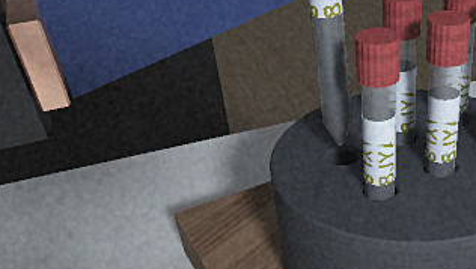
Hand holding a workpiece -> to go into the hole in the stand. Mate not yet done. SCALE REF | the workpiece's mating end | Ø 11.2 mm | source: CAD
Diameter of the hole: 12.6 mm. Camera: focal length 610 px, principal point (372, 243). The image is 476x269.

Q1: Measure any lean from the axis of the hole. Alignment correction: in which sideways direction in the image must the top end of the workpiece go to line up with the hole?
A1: Right
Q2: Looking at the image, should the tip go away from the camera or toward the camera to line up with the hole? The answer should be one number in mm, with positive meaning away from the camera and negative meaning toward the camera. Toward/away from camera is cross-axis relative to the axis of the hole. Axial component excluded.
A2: 0
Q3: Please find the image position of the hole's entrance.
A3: (343, 155)
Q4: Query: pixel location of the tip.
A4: (340, 144)
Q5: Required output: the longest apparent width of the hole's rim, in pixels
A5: 31 px
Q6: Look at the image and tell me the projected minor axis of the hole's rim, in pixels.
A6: 17 px
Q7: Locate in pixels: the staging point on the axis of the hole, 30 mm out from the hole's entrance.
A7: (339, 85)
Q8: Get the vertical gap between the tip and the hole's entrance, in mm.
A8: 5 mm
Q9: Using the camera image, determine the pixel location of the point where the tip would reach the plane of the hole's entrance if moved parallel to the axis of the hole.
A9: (341, 155)
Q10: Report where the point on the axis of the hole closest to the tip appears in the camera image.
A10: (342, 143)
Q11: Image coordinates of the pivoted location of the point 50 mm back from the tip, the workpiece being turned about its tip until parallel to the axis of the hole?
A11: (332, 15)
